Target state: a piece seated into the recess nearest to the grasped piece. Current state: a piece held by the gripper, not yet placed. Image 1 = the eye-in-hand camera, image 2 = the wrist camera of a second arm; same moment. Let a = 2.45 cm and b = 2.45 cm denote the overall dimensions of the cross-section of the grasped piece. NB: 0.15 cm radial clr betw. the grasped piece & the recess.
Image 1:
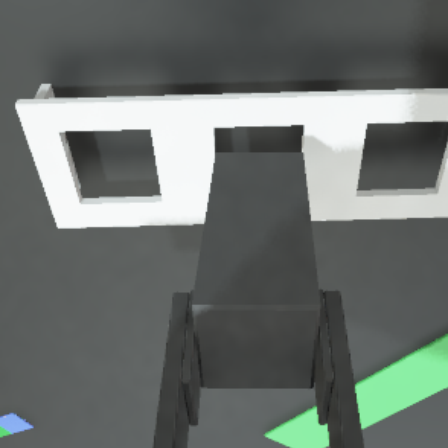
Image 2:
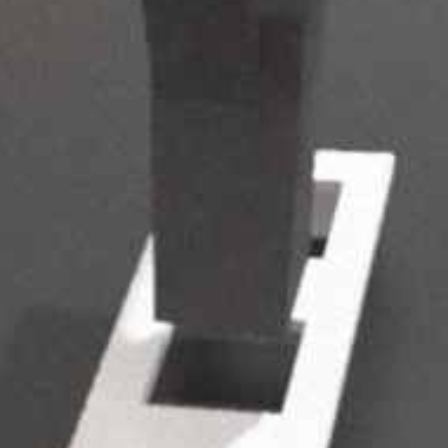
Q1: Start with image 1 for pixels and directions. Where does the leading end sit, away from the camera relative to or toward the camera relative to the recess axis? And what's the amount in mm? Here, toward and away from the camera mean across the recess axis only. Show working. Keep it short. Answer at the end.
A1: Image 1: leading end at (259, 189), recess at (259, 164)
Image 2: leading end at (232, 294), recess at (225, 361)
Let g be the gap along the axis, d the offset away from image 1's camera, and s the offset to the right in image 1
s ≈ -0.3 mm
In image 1 it looks 7.0 mm out along the axis: 0.57 g + 0.82 d = 7.0
In image 2 it looks 2.7 mm across the axis (right is positive): -0.97 d - 0.24 s = 2.7
Solving: g = 16.2 mm, d = -2.7 mm
Answer: toward, 2.7 mm

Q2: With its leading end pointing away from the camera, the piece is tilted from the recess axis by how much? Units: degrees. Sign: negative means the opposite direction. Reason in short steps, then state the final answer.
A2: If it were straight, the piece would be seen about 37° from end-on
It's seen about 30° from end-on
Its back end leans 37 - 30 = 7° toward the camera, so its leading end points away from the camera
Answer: 7
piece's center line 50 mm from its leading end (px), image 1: (257, 304)
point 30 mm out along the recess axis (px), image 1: (263, 226)
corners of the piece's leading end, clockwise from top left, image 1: (218, 153), (300, 153), (297, 222), (222, 222)
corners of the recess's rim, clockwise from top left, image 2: (172, 310), (308, 319), (283, 415), (139, 404)
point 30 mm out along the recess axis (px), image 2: (209, 236)
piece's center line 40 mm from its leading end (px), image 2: (238, 106)
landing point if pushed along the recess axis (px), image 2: (240, 360)
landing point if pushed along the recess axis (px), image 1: (257, 157)
